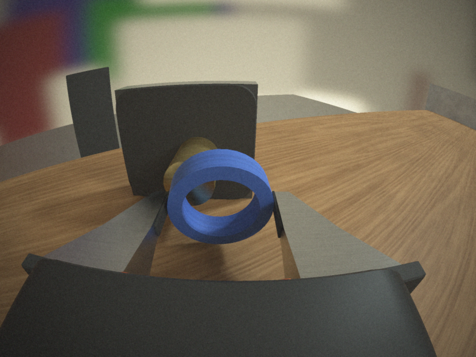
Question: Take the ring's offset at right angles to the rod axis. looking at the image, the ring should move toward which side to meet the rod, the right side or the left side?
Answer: the left side
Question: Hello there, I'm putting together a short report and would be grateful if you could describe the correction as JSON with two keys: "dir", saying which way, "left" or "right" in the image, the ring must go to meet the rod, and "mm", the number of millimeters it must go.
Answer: {"dir": "left", "mm": 14.4}
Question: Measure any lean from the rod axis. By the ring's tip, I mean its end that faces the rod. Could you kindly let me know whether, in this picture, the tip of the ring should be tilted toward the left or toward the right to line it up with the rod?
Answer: The tip should be tilted toward the right.
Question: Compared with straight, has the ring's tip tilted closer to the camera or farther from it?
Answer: Closer to the camera.
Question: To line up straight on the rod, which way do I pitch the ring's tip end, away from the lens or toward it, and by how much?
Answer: Away from the lens, 5°
